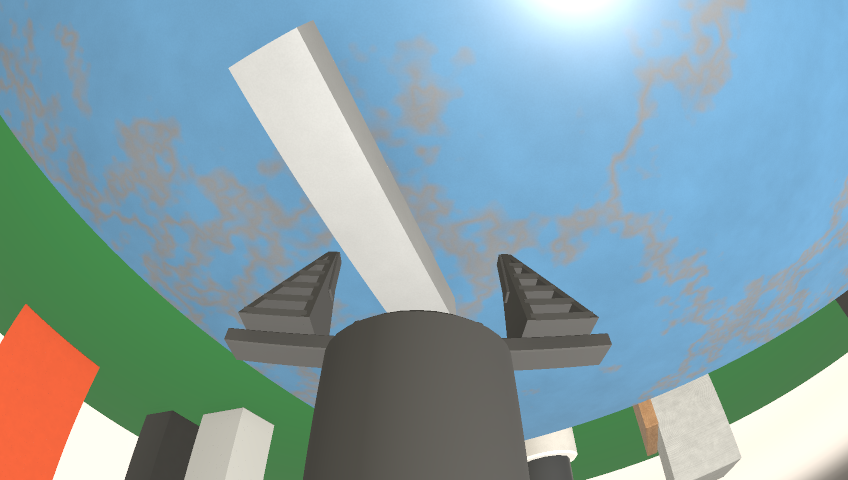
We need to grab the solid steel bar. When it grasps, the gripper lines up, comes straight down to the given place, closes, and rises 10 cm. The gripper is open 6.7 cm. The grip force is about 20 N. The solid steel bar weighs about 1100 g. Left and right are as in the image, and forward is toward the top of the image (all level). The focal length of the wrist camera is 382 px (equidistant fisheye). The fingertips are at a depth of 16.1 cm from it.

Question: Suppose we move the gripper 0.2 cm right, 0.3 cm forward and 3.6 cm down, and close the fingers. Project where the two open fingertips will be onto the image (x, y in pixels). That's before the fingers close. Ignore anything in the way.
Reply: (356, 204) and (492, 206)

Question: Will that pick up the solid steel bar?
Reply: No.
